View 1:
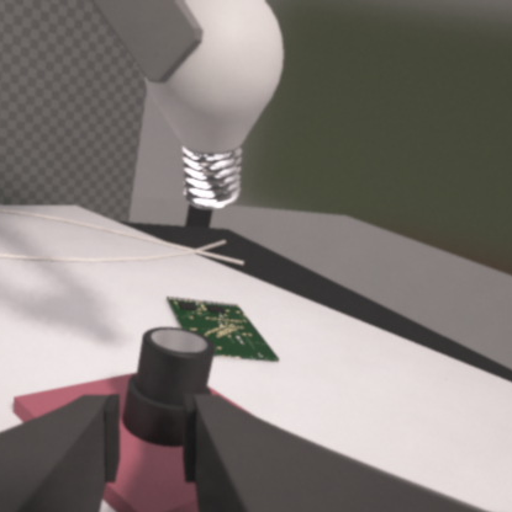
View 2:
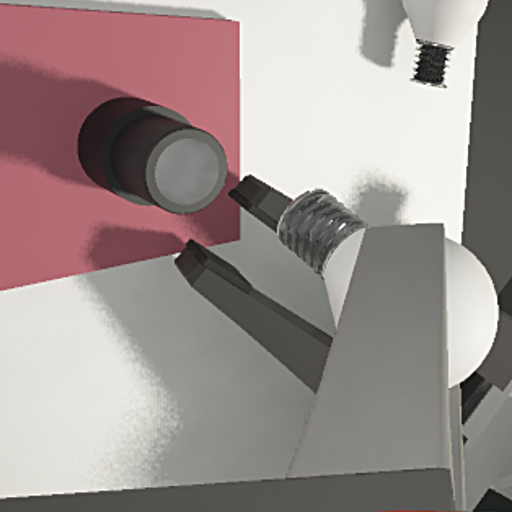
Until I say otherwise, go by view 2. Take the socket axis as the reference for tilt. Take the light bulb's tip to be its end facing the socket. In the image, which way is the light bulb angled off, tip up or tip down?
Tip up

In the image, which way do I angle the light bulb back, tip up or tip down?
Tip down

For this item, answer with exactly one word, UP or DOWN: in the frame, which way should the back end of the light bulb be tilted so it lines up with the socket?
UP

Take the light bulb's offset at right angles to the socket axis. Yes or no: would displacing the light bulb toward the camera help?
Yes

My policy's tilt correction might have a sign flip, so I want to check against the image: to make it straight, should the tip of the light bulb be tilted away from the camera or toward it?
The tip should be tilted away from the camera.

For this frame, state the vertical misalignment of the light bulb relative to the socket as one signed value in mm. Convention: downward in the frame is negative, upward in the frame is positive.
+1.3 mm
